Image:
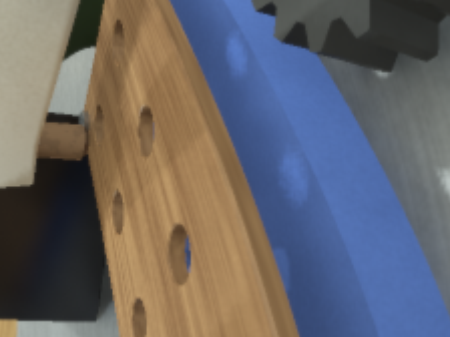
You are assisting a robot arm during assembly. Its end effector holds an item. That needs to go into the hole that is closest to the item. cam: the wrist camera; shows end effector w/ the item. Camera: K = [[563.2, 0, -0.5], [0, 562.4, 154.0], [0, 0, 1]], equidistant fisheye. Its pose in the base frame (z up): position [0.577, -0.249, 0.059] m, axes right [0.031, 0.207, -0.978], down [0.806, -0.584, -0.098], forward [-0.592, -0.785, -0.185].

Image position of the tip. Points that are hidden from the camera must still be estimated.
x=86, y=143

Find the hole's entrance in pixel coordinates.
x=98, y=125

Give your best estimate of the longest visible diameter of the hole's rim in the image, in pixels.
39 px

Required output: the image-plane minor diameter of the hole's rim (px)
9 px

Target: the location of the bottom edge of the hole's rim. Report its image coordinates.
x=99, y=145

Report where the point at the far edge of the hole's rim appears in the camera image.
x=94, y=126

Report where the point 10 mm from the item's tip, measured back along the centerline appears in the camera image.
x=44, y=139

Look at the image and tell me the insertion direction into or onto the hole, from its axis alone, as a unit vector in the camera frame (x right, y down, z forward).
[1.00, -0.01, 0.06]

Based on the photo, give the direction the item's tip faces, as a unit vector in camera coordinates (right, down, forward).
[0.99, 0.08, 0.07]

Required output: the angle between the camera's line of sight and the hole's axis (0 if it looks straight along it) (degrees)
77 deg

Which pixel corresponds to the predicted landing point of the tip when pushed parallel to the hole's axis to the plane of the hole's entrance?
x=94, y=142

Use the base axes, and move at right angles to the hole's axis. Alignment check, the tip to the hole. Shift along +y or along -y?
+y

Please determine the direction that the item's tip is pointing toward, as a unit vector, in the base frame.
[0.05, 0.10, -0.99]

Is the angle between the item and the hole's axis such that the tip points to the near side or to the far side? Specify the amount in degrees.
Far side, 1 deg

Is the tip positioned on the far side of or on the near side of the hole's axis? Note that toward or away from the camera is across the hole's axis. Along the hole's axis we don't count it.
Far side

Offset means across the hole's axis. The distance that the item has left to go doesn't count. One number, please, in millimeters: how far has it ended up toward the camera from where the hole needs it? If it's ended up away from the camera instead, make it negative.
-5 mm

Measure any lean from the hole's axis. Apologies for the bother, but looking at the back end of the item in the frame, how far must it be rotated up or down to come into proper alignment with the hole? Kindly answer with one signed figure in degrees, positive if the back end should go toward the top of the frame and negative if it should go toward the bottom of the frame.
-5°

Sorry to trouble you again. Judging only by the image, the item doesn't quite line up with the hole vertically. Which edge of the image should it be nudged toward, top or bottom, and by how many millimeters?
Top, 4 mm

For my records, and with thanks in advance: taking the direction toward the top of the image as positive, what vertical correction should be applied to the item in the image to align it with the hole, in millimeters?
+4 mm

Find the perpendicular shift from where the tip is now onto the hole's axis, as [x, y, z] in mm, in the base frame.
[-0.3, 5.9, 1.0]

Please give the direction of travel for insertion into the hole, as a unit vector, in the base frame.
[-0.01, 0.17, -0.99]
